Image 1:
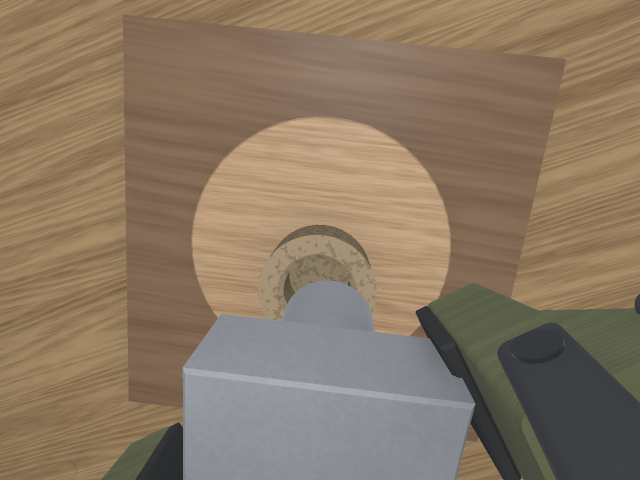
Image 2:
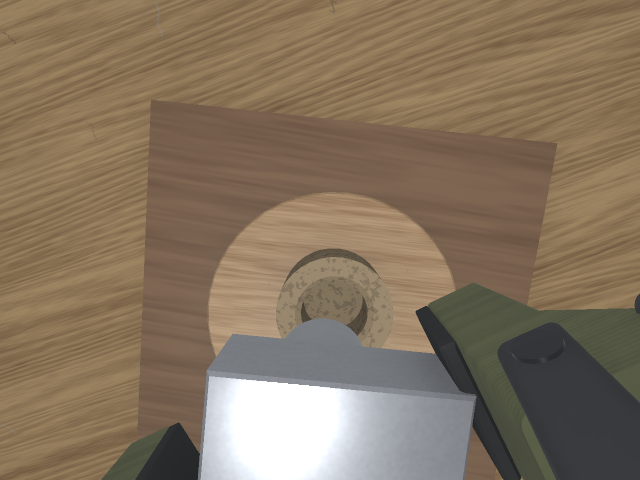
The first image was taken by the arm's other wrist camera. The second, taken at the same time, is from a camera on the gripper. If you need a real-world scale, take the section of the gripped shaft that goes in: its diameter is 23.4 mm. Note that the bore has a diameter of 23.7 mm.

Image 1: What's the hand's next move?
Tilt the gripped shaft's back end 3° closer to the camera, pivoting on its tip. Shift the gripped shaft 4.0 mm left and 3.2 mm farther from the camera. Then guide it straight in.
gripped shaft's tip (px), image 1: [327, 322]
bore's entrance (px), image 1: [316, 293]
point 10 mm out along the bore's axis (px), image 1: [315, 304]
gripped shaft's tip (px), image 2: [321, 361]
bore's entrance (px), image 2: [334, 315]
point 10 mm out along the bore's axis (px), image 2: [335, 325]
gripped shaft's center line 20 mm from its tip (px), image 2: [323, 398]
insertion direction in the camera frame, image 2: [0.01, -0.13, 0.99]
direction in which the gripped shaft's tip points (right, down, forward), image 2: [-0.01, -0.08, 1.00]
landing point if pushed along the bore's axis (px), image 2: [322, 322]
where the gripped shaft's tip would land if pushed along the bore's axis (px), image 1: [329, 285]
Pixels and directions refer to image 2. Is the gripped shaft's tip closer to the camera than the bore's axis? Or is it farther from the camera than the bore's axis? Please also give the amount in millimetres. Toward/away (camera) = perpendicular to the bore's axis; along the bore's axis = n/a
2.7 mm farther
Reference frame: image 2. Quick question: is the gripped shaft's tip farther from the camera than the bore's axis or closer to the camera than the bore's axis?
farther
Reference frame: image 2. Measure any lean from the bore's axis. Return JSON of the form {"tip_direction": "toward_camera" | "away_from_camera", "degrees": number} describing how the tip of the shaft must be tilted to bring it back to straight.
{"tip_direction": "toward_camera", "degrees": 3}
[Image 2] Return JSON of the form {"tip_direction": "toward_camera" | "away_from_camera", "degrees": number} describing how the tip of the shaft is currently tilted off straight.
{"tip_direction": "away_from_camera", "degrees": 3}
